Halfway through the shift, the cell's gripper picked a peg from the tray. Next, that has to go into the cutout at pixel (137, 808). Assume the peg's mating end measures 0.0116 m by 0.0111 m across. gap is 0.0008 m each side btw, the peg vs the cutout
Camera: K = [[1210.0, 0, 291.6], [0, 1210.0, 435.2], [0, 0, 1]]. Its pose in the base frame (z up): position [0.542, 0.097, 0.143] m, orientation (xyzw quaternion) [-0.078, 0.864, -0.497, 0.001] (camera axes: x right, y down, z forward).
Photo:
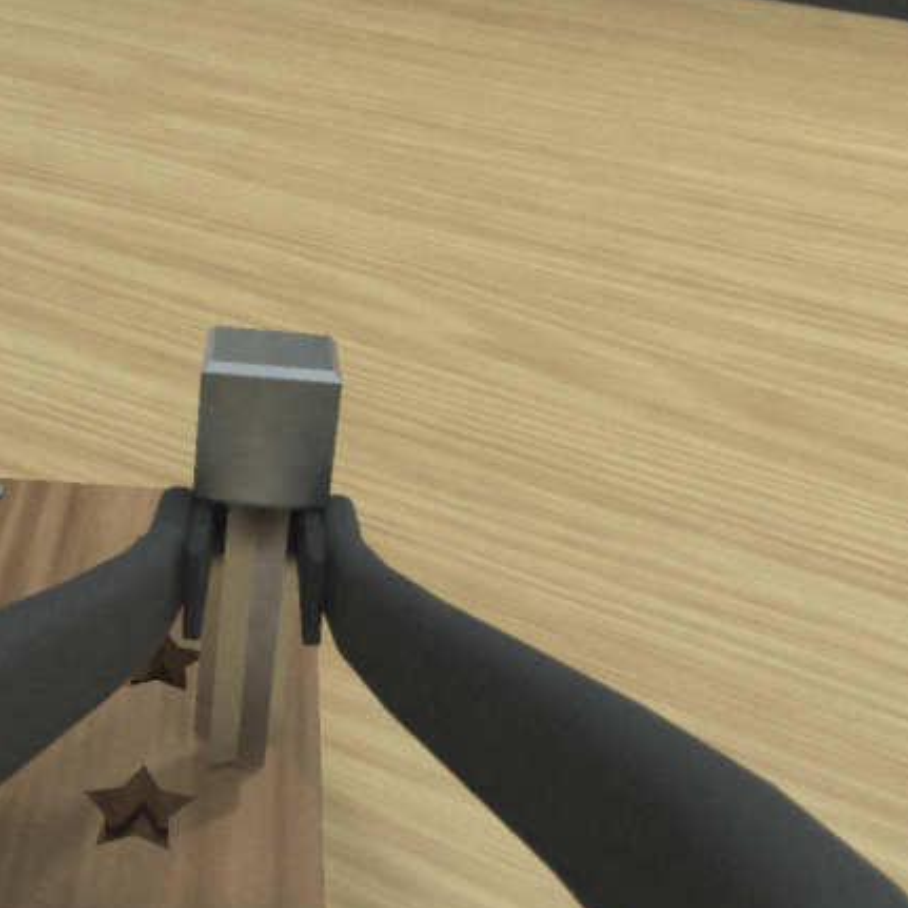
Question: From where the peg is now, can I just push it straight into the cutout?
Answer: Not yet. Swing the peg's upper end 9° to the near side, pivoting on its bottom. Move the peg 0.0124 m left and 0.0080 m to the near side. Then slide it straight in.
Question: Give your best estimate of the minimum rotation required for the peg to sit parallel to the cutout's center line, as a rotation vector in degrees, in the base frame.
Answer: [-9, 0, 0]
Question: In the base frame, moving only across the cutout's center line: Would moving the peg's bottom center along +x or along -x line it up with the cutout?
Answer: +x
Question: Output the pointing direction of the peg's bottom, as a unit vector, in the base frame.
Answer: [0.00, 0.15, -0.99]
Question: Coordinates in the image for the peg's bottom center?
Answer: (236, 743)
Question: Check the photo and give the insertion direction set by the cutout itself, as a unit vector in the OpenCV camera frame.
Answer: [-0.08, 0.86, 0.51]
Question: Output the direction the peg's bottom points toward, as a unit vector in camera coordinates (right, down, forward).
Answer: [-0.09, 0.93, 0.37]
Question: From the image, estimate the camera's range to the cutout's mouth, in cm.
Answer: 16.2 cm
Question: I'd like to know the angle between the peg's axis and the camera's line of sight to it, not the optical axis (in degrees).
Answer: 54°
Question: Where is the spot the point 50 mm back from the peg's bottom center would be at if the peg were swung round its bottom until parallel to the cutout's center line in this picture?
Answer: (260, 414)
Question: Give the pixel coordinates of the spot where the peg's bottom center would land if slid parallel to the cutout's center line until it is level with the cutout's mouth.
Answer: (235, 764)
